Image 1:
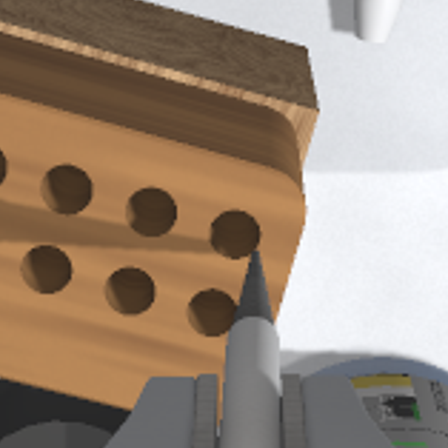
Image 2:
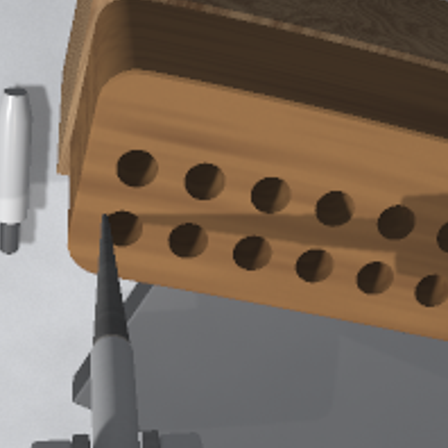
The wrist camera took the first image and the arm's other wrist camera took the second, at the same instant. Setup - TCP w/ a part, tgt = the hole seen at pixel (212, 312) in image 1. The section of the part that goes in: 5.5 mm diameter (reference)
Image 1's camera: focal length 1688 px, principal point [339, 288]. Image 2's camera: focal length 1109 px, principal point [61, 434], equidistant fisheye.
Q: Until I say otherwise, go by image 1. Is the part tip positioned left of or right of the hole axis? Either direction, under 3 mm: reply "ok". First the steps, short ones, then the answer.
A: Tip at [255, 253], hole at [212, 312]
Gap along the axis ≈ 0.2 mm
Pushed straight in, it lands at [255, 253]
Its miss has a component of 41.7 px right
Scale that way ≈ 7.29 px/mm
Offset = 41.7 / 7.29 = 5.7 mm
So: right

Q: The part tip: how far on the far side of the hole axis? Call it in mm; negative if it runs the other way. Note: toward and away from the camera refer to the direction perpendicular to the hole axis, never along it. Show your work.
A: Image 1: tip at [255, 253], hole at [212, 312]
Image 2: tip at [104, 216], hole at [137, 168]
Let g be the gap along the axis, d the offset away from image 1's camera, and s the offset to the right in image 1
s ≈ 5.7 mm
In image 1 it looks -8.5 mm out along the axis: 0.32 g + 0.95 d - 0.04 s = -8.5
In image 2 it looks 7.7 mm out along the axis: 0.43 g - 0.9 d - 0.05 s = 7.7
Solving: g = 0.2 mm, d = -8.8 mm
So: -8.8

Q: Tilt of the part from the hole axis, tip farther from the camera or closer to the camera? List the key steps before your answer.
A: Tip at [255, 253]
50 mm back along its center line: [252, 373]
If it were straight, that would be at [257, 386]
The difference has a component of 12.2 px closer to the camera
At about 8.62 px/mm, that's 12.2 / 8.62 = 1.4 mm
Its tail end leans asin(1.4 / 50) = 2° that way, so its tip points farther from the camera
So: farther

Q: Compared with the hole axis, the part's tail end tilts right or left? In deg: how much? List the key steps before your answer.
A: Tip at [255, 253]
50 mm back along its center line: [252, 373]
If it were straight, that would be at [257, 386]
The difference has a component of 5.8 px left
At about 9.23 px/mm, that's 5.8 / 9.23 = 0.6 mm
Its tail end leans asin(0.6 / 50) = 1° that way, so its tip points right
So: left, 1 degree
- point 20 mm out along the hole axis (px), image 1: [209, 363]
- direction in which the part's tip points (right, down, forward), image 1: [-0.04, -0.28, 0.96]
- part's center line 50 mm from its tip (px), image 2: [114, 403]
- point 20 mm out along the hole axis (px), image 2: [142, 226]
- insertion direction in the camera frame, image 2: [0.02, -0.63, 0.77]
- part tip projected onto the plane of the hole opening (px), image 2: [104, 216]
